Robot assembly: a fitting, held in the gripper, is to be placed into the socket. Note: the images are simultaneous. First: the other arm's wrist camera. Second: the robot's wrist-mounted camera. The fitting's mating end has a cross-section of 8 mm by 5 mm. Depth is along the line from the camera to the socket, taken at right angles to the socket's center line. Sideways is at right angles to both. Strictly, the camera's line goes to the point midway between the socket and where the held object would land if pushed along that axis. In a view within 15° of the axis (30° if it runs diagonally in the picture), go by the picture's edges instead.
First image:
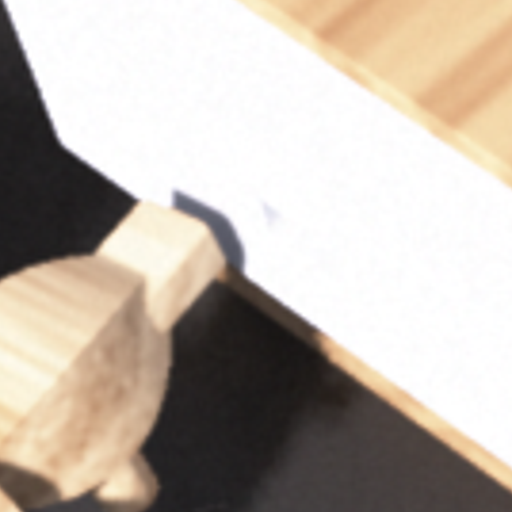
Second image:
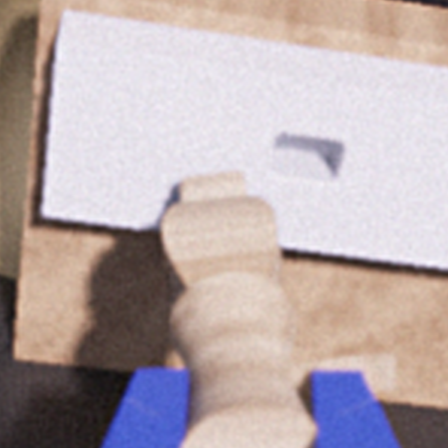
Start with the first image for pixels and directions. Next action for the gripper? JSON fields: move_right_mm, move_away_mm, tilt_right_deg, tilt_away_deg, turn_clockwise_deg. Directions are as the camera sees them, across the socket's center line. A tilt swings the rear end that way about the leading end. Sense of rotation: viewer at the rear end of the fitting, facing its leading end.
{"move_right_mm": 7.6, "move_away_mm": -9.1, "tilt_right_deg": -3, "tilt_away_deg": 1, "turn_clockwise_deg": 15}

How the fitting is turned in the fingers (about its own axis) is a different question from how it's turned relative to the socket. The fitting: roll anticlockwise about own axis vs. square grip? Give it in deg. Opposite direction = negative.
5
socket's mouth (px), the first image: (301, 245)
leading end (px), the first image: (186, 229)
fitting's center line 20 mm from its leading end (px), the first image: (38, 398)
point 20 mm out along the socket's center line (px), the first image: (141, 413)
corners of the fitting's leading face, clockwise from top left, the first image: (142, 194), (208, 224), (229, 265), (165, 234)
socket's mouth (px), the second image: (306, 159)
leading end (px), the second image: (213, 189)
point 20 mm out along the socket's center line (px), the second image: (320, 243)
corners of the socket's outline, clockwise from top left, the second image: (275, 132), (346, 143), (336, 185), (267, 176)
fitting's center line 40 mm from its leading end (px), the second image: (242, 389)
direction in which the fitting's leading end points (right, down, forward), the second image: [-0.10, -0.61, 0.79]
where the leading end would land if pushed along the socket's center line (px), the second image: (213, 177)
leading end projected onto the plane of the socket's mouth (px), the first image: (210, 204)
